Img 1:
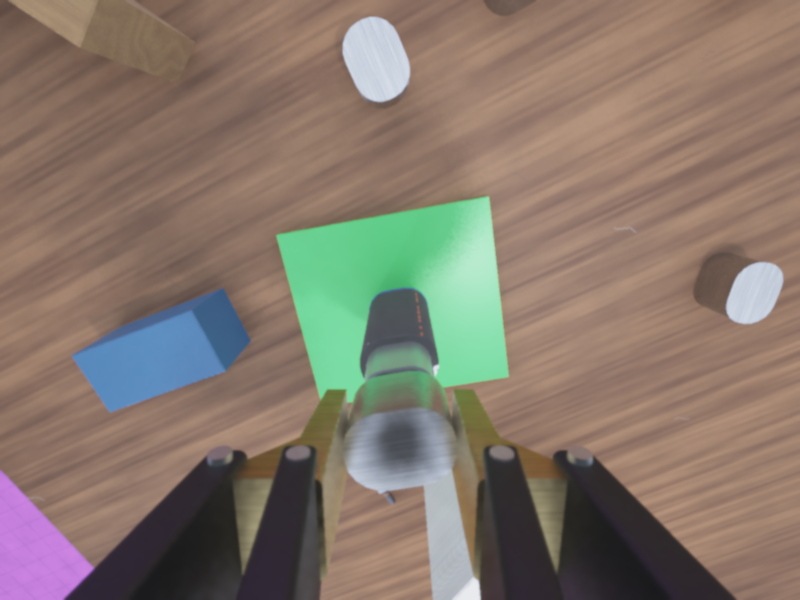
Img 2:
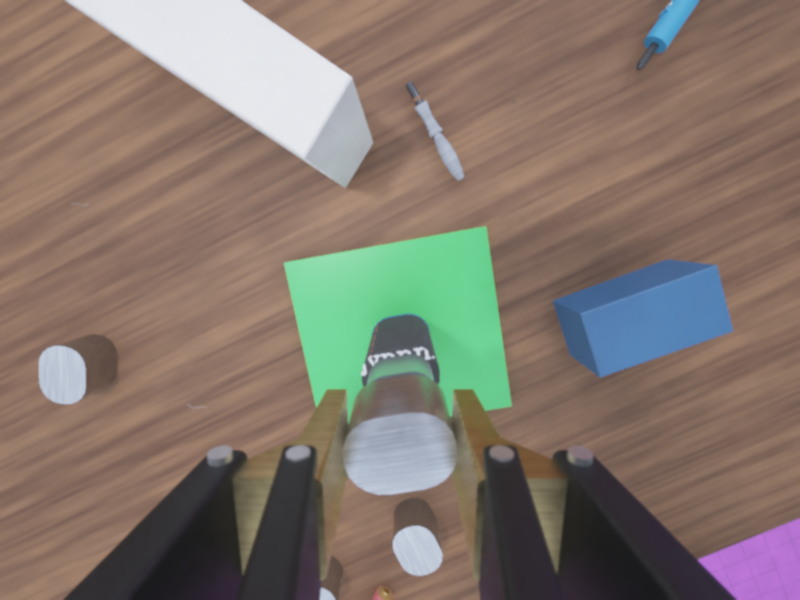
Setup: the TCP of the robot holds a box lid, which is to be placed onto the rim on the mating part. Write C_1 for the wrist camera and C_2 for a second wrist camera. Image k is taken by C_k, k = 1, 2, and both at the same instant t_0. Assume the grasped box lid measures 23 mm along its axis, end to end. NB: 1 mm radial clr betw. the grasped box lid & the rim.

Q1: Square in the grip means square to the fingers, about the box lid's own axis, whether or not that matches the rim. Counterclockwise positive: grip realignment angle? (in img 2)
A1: -10°
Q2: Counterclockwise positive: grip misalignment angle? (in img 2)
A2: +10°
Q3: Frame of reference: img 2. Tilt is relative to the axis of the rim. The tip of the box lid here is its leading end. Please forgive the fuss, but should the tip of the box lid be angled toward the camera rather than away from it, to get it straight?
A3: No
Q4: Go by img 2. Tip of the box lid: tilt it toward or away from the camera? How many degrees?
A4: Away, 4°
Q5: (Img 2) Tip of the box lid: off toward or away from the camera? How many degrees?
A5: Toward, 4°
